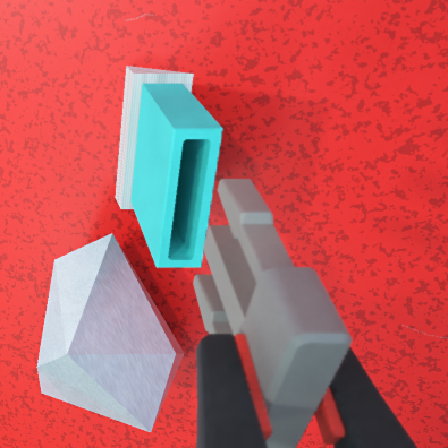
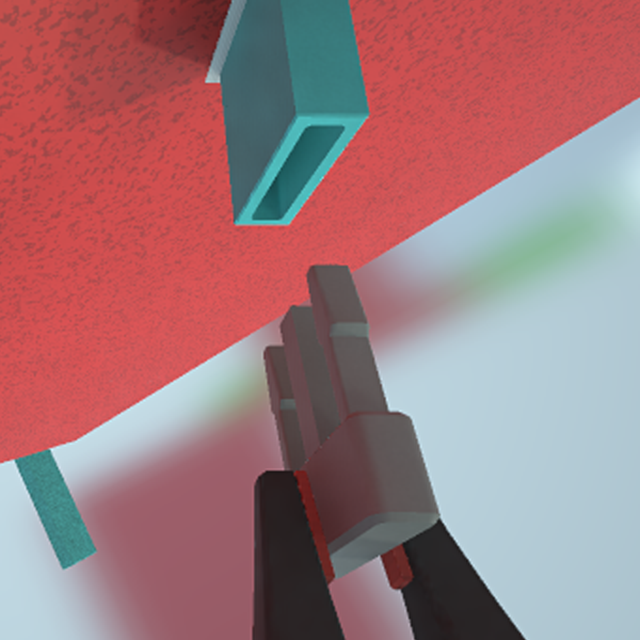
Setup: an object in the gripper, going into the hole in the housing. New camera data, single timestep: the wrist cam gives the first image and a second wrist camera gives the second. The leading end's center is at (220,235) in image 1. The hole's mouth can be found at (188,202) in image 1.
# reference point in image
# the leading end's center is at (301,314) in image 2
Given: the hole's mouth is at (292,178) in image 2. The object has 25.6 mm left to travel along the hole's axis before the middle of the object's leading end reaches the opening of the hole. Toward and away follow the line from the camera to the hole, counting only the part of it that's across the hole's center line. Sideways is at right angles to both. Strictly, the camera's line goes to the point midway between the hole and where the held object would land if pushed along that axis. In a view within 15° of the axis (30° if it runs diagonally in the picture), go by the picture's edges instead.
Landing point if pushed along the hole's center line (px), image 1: (189,184)
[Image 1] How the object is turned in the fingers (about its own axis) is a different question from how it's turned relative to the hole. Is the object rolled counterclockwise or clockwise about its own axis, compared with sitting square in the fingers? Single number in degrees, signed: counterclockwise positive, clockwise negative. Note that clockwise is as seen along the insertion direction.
0
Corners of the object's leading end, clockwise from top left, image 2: (311,264), (349,265), (293,354), (262,353)
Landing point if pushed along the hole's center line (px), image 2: (285,191)
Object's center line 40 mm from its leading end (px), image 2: (351,536)
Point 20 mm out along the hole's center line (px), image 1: (211,241)
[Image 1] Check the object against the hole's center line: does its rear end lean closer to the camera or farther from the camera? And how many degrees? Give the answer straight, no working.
Farther, 11 deg
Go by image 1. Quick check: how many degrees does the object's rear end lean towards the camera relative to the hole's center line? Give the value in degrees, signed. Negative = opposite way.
-11
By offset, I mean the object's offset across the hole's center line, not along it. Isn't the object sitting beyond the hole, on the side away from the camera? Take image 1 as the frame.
No
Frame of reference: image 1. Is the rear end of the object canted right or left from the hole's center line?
Left
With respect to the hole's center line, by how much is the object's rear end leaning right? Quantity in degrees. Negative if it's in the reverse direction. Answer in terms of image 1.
-7
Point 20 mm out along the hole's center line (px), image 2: (305,275)
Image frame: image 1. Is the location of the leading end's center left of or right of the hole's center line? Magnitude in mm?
Right, 2 mm
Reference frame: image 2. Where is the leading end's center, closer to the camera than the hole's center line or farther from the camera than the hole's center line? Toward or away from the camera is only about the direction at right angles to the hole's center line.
Farther
